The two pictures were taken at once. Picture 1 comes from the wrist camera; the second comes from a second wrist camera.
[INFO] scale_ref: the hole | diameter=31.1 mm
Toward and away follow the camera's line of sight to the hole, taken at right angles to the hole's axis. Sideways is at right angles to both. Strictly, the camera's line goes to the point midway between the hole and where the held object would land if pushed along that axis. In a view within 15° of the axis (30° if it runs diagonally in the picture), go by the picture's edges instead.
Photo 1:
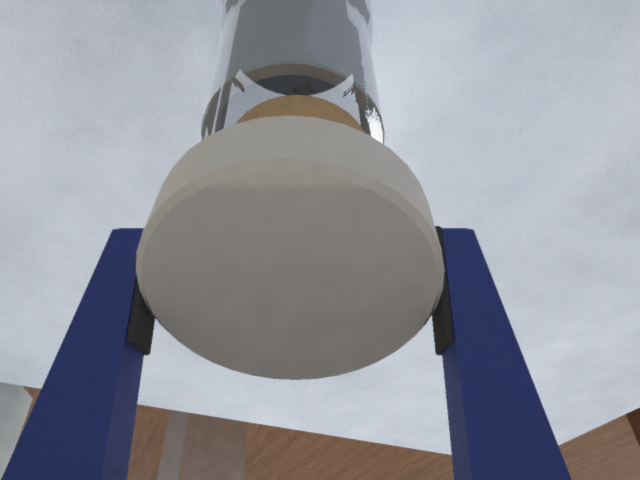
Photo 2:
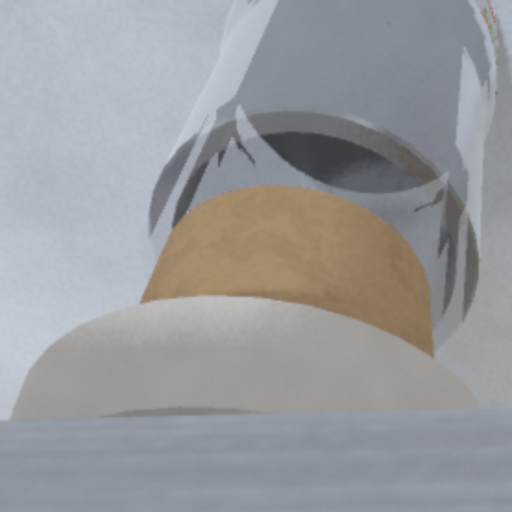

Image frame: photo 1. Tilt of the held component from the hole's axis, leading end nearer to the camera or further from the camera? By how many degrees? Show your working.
If it were straight, the held component would be seen about 40° from end-on
It's seen about 32° from end-on
Its rear end leans 40 - 32 = 8° nearer to the camera, so its leading end points further from the camera
Answer: Further, 8 degrees
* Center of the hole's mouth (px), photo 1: (293, 145)
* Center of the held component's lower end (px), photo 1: (298, 164)
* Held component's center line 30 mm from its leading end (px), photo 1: (292, 273)
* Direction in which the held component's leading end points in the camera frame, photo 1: [0.00, -0.65, 0.76]
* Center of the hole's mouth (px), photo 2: (316, 263)
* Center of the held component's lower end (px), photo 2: (298, 293)
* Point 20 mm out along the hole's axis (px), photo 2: (286, 383)
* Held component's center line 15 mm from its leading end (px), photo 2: (280, 401)
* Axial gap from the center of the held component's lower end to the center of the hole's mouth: 5.6 mm
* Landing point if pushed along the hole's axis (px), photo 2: (306, 263)
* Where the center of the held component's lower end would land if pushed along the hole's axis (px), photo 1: (299, 145)
